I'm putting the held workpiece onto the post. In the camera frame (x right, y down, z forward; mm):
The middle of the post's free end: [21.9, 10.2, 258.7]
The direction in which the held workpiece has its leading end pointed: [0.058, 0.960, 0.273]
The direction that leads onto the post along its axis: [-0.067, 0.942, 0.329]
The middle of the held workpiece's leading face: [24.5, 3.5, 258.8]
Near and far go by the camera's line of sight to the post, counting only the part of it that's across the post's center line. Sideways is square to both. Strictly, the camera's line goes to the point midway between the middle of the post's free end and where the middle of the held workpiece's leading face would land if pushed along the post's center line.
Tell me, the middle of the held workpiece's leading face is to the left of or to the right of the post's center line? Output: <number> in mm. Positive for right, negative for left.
1.9

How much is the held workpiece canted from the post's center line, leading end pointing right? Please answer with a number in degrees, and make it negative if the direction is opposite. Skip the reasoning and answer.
7.5

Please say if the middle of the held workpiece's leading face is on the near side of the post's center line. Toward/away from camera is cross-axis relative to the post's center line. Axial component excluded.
No

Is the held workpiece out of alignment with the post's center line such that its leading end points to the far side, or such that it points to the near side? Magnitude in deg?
Near side, 2.5 degrees
